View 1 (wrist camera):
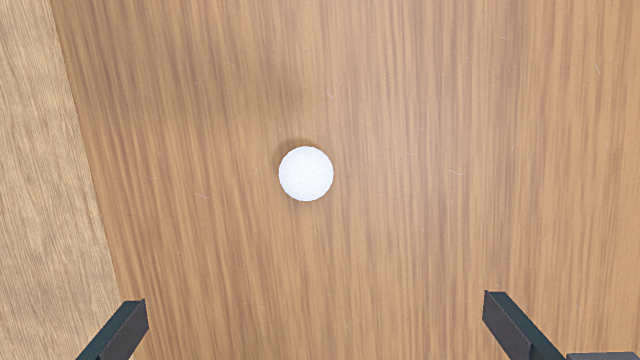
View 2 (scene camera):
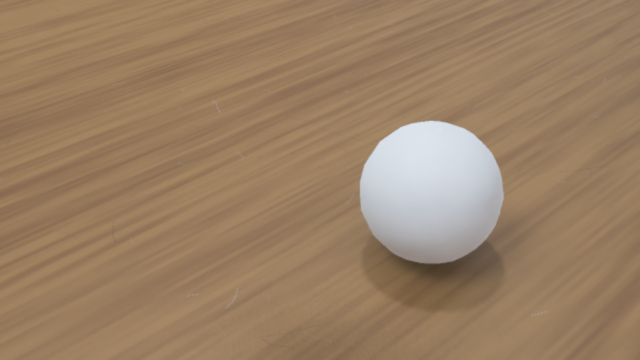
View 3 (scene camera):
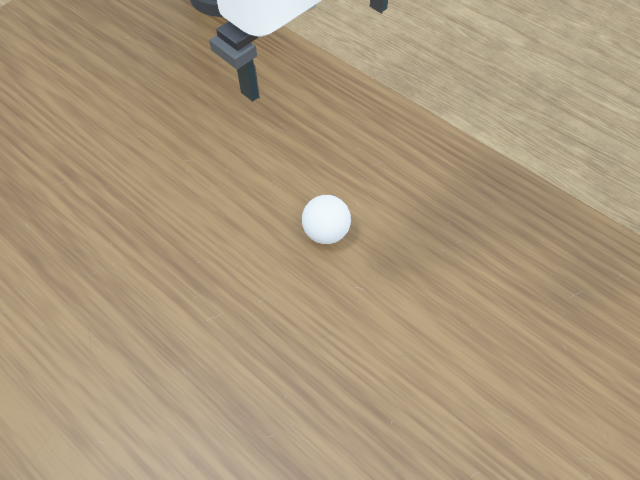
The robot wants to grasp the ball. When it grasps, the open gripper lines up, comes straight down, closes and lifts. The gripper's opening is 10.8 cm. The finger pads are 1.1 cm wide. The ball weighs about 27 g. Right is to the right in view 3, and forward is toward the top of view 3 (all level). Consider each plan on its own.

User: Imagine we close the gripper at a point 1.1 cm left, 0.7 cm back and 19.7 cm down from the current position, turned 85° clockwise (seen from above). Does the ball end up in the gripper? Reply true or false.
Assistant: false

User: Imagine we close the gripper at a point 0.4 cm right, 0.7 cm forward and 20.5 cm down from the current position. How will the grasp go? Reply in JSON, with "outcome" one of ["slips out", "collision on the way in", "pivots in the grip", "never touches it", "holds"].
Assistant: {"outcome": "holds"}

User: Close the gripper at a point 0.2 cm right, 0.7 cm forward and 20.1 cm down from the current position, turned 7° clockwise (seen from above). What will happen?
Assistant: It's held firmly, and lifts cleanly.

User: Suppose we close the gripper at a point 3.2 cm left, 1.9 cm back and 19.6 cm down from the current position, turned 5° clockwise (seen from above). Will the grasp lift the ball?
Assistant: No

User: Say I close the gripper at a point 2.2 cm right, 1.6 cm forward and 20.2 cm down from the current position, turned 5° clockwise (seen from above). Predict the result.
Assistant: It's held firmly, and lifts cleanly.

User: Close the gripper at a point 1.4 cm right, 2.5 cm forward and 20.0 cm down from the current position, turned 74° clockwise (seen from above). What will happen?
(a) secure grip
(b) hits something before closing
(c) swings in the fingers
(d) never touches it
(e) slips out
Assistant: e

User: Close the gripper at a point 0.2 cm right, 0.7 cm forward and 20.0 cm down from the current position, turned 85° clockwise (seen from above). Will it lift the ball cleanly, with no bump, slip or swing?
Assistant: Yes
